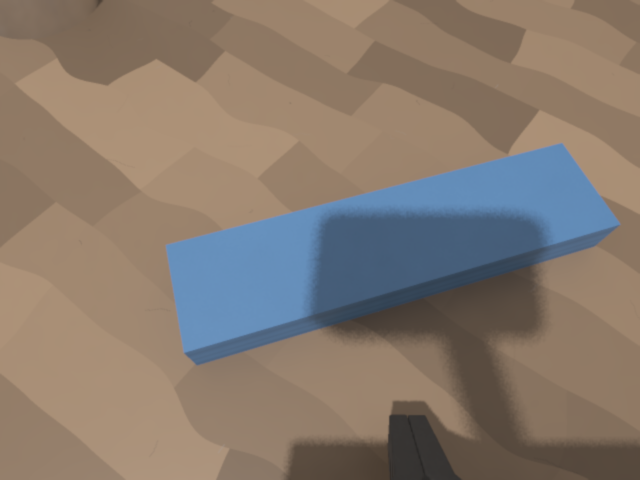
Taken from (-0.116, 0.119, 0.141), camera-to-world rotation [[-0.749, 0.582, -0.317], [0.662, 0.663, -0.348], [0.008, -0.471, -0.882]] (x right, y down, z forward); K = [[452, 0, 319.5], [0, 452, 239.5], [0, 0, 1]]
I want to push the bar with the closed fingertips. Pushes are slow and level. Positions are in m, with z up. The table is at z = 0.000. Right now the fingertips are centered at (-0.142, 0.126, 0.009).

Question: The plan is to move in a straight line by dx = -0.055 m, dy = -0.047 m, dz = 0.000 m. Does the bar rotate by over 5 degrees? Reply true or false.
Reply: true

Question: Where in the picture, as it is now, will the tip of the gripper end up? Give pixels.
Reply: (417, 207)

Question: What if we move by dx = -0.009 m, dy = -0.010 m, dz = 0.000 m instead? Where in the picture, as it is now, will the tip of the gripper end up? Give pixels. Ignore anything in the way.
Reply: (403, 380)

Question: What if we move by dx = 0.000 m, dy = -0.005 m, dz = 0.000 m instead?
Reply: (393, 418)

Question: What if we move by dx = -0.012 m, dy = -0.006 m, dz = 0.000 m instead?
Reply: (420, 385)
